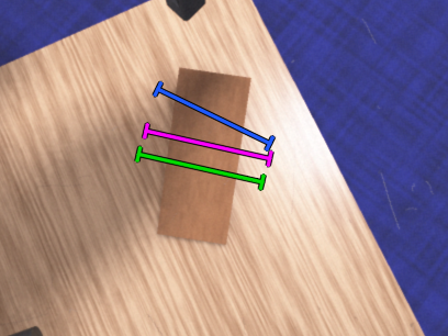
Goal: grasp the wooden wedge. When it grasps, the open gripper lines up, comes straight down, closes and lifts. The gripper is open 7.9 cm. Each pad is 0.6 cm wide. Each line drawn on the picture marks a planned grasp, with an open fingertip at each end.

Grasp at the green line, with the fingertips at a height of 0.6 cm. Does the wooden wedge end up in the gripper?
Yes
